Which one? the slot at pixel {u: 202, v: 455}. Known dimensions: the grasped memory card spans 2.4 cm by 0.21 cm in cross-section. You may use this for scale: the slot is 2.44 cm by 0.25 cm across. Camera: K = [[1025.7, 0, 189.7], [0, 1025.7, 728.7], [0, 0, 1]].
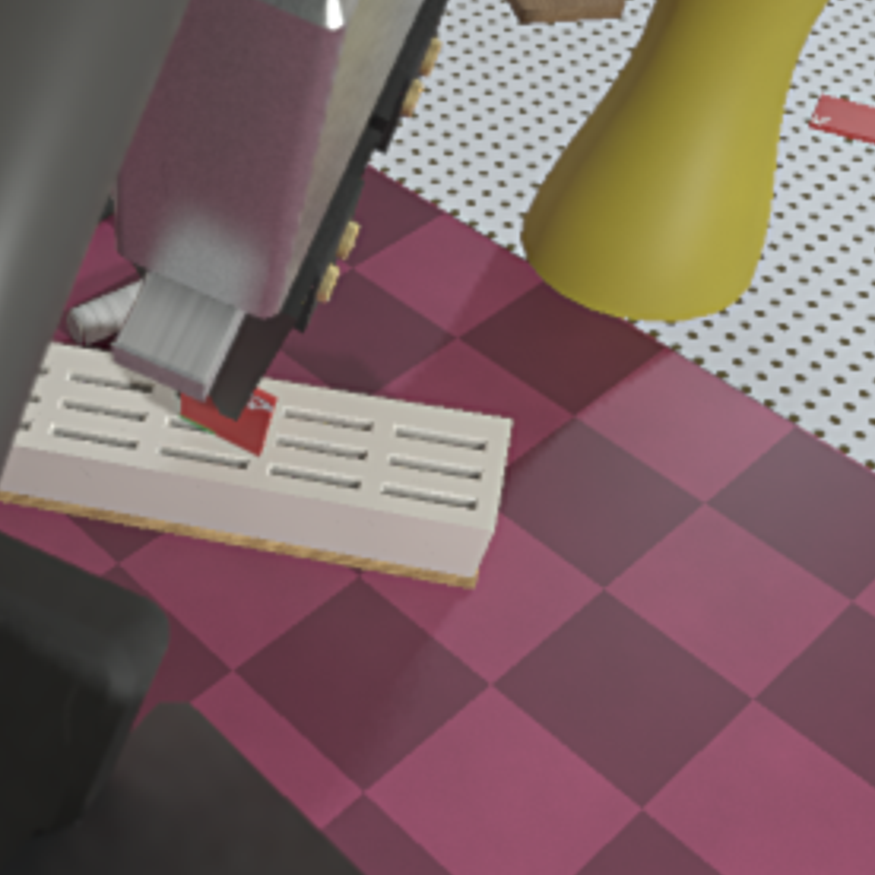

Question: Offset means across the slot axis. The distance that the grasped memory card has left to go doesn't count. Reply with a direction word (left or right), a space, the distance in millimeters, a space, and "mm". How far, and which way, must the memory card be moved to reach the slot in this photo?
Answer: left 5.3 mm
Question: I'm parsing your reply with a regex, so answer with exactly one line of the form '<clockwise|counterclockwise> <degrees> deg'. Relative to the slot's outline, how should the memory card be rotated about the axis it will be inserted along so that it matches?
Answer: counterclockwise 14 deg
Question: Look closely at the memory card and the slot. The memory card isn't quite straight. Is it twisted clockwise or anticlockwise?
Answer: clockwise
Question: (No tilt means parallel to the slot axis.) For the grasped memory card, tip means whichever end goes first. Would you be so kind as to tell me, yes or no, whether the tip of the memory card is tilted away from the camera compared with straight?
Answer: Yes
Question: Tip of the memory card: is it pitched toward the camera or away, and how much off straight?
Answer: Away, 11°
